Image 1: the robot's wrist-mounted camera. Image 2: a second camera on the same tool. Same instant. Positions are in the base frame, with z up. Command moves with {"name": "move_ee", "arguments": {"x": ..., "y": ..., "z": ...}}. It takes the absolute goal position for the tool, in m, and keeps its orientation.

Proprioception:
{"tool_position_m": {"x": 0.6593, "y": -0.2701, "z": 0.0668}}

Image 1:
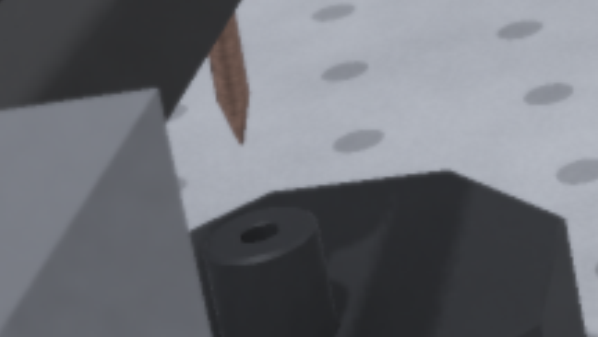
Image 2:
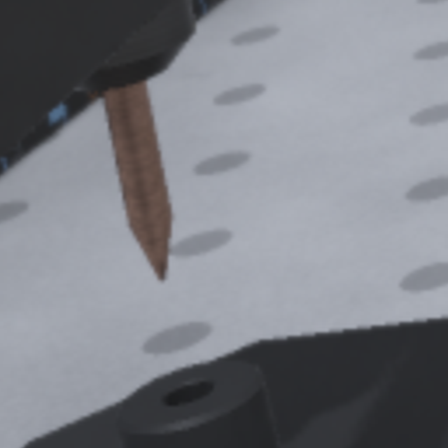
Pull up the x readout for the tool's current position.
0.6593
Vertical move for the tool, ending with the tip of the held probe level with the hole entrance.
{"name": "move_ee", "arguments": {"x": 0.6593, "y": -0.2701, "z": 0.0587}}
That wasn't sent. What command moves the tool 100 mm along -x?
{"name": "move_ee", "arguments": {"x": 0.5593, "y": -0.2701, "z": 0.0668}}
